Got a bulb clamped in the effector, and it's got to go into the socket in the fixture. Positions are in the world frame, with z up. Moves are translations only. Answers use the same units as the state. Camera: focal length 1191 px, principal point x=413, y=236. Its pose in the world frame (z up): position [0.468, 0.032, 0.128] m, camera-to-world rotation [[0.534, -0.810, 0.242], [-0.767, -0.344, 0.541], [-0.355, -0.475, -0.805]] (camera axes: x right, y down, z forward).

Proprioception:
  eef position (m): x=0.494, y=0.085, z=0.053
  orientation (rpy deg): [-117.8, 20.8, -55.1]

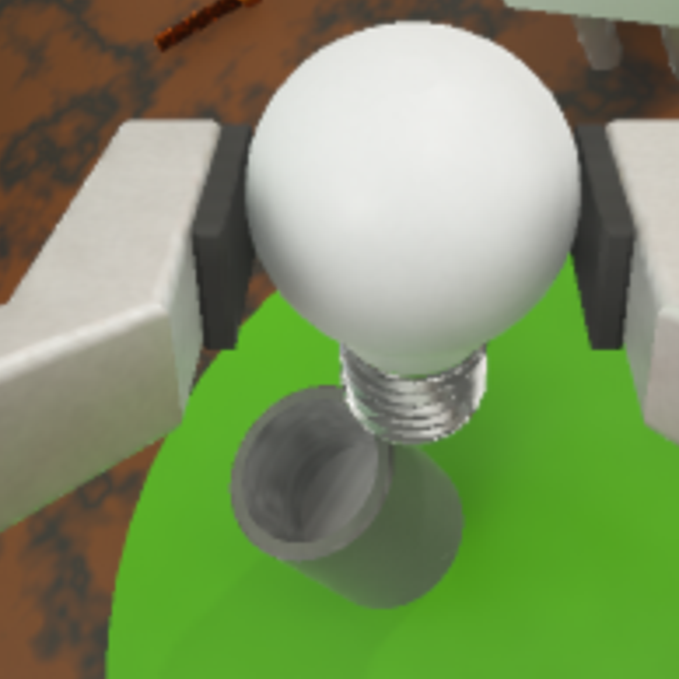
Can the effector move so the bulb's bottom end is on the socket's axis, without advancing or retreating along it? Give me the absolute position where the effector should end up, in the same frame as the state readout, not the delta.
x=0.482, y=0.092, z=0.053

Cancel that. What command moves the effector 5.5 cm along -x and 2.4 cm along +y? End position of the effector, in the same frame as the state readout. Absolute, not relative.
x=0.439, y=0.109, z=0.053

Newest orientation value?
[-117.8, 20.8, -55.1]
